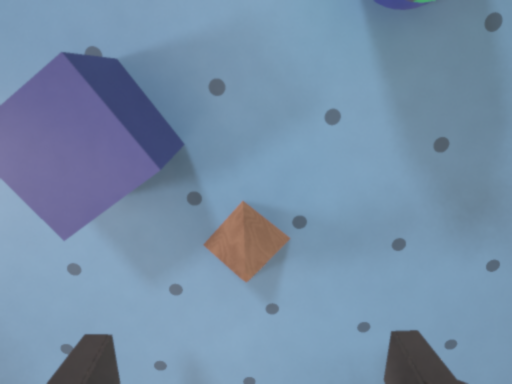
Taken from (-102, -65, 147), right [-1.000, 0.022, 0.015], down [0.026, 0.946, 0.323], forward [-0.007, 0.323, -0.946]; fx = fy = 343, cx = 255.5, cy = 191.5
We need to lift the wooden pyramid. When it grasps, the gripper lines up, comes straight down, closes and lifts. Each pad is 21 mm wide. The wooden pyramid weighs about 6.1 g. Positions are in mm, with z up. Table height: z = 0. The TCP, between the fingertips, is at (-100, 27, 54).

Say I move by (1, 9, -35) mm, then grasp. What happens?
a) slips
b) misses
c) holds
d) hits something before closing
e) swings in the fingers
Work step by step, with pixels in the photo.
Open fingertips: (145, 313) and (352, 311)
Their height above the table: 19 mm
Way in: clear.
Between the pads: nothing. They close 6 mm to the side of it.
Answer: b

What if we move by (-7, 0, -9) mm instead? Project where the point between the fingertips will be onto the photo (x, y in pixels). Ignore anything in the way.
(272, 337)

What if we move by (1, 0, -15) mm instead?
(248, 327)

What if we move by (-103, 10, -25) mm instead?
(494, 323)
